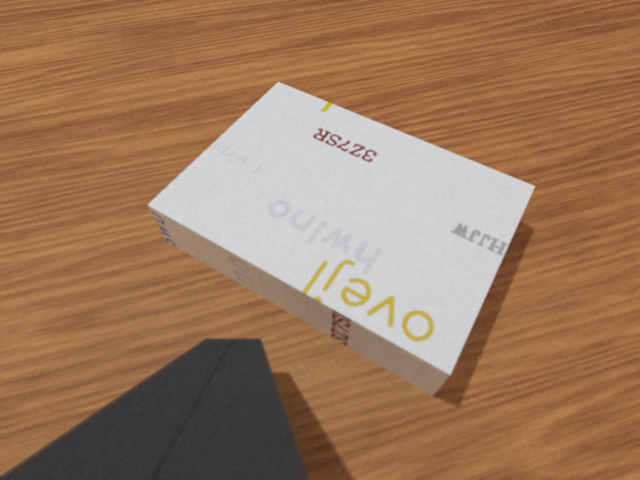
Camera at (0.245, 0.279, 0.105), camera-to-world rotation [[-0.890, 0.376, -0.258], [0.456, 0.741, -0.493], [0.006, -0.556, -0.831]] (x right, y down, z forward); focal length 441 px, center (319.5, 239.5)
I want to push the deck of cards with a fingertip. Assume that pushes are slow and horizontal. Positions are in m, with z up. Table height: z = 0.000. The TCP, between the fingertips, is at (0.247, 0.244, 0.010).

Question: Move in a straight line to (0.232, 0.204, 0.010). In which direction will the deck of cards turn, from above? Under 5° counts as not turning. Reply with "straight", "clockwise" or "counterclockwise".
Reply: clockwise

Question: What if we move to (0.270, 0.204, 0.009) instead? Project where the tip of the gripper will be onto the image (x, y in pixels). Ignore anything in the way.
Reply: (91, 268)

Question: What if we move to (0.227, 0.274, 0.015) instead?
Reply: (389, 451)
